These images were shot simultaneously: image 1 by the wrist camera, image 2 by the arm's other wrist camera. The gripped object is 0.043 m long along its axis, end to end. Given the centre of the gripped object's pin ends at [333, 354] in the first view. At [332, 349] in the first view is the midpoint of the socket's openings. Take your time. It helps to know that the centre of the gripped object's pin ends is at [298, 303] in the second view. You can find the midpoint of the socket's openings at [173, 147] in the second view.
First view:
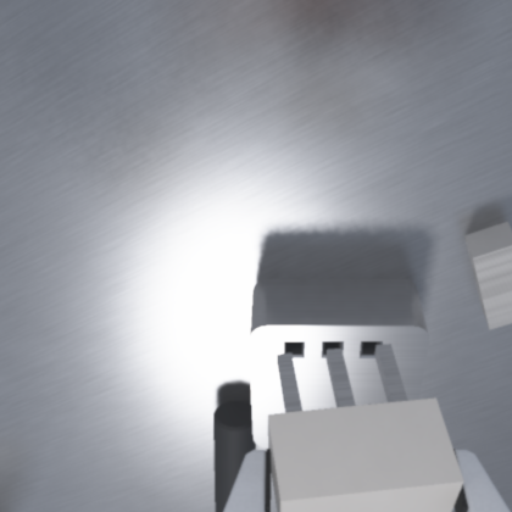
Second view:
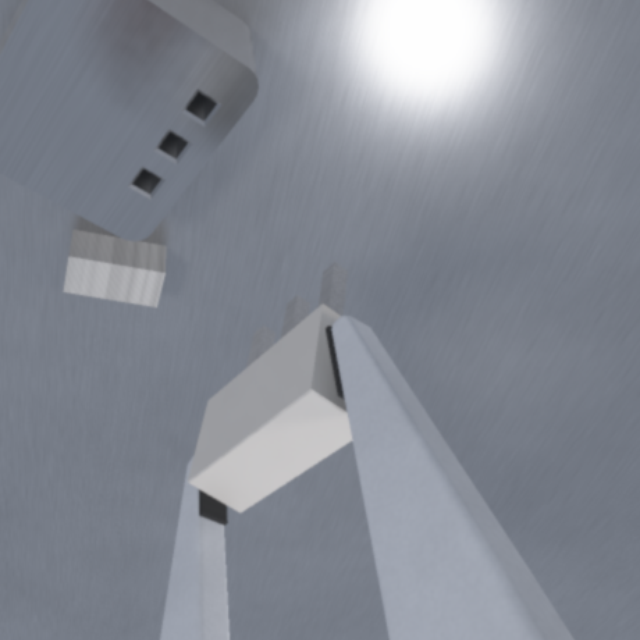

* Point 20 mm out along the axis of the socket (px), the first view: [335, 392]
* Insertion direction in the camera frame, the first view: [0.00, -0.70, 0.72]
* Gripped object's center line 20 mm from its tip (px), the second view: [287, 368]
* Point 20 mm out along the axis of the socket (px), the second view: [172, 192]
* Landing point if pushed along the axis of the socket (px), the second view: [282, 198]
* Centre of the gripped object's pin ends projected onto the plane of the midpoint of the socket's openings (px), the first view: [326, 262]

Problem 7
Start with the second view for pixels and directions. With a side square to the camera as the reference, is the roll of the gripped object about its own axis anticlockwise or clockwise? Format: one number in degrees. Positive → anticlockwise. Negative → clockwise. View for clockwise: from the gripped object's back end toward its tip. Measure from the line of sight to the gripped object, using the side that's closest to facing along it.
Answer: -32

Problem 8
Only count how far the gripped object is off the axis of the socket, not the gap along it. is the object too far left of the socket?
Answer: no

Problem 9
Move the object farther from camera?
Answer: No

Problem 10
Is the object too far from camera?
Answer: Yes

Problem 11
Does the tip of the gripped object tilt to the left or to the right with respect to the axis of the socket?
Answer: Right

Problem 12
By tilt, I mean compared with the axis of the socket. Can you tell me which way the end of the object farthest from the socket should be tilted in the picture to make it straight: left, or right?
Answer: Right

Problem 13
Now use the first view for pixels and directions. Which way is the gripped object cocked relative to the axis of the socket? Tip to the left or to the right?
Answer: Left

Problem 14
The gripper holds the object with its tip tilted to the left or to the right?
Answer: The tip is tilted to the left.
